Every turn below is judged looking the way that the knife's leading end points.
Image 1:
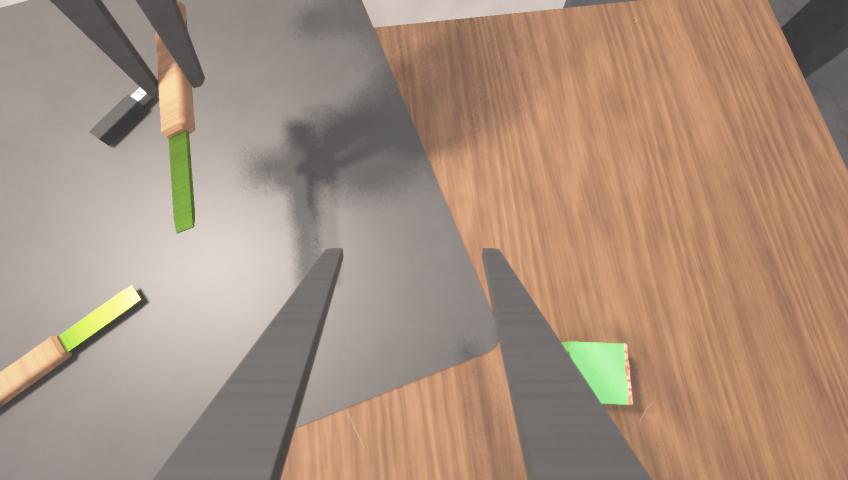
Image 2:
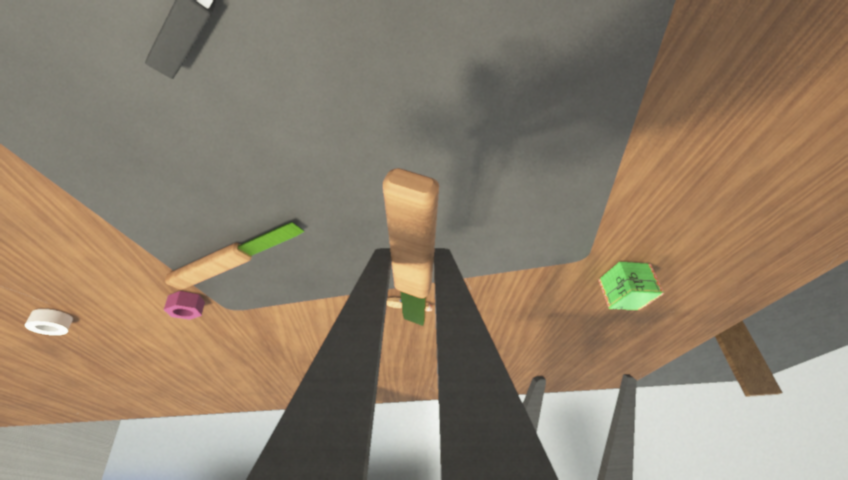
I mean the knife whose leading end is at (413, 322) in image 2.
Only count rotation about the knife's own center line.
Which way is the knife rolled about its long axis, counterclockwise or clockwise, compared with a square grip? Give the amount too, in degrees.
20° clockwise
